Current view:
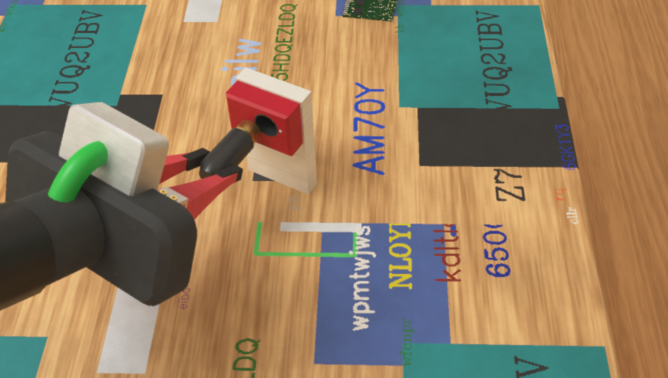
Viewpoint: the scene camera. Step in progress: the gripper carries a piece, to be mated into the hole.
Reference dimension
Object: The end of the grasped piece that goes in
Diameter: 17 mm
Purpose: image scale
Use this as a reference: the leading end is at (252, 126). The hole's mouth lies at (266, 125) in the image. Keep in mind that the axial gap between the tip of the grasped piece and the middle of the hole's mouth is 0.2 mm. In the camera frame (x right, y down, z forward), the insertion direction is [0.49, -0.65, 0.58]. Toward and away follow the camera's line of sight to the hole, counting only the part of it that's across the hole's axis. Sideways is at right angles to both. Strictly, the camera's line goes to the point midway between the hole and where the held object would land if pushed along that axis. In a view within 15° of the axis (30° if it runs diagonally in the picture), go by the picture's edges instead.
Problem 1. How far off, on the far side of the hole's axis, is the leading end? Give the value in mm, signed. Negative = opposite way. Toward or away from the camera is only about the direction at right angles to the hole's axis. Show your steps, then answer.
Leading end at (252, 126), hole at (266, 125)
Gap along the axis ≈ 0.2 mm
Pushed straight in, it lands at (253, 126)
Its miss has a component of 9.7 px further from the camera
Scale that way ≈ 0.82 px/mm
Offset = 9.7 / 0.82 = 11.8 mm
Final answer: +11.8
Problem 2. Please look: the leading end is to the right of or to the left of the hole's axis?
left
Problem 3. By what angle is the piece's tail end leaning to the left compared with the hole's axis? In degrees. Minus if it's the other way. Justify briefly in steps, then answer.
Leading end at (252, 126)
50 mm back along its center line: (211, 172)
If it were straight, that would be at (212, 172)
The difference has a component of 0.5 px to the left
At about 1.5 px/mm, that's 0.5 / 1.5 = 0.3 mm
Its tail end leans asin(0.3 / 50) = 0° that way
Final answer: 0
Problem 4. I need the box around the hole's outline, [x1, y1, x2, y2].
[255, 115, 277, 135]
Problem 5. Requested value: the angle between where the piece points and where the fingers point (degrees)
25
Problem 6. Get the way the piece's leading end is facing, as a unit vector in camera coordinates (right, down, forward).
[0.50, -0.65, 0.58]
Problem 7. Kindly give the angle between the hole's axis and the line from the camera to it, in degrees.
55
